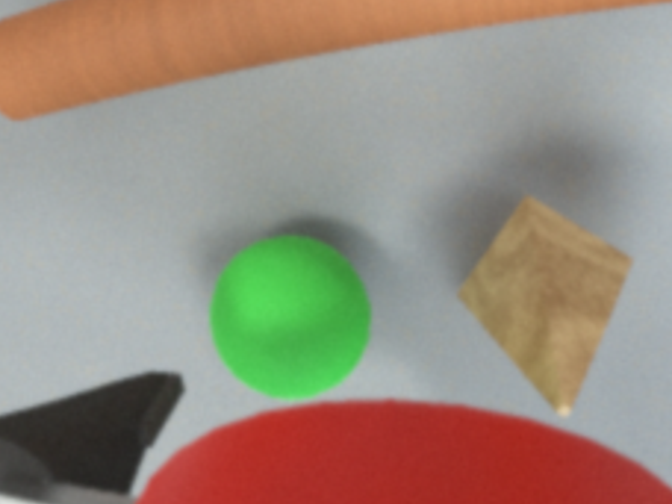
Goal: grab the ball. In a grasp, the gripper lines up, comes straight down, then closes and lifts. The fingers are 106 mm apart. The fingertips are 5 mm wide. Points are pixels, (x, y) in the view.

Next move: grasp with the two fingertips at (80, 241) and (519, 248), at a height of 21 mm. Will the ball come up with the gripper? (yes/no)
no
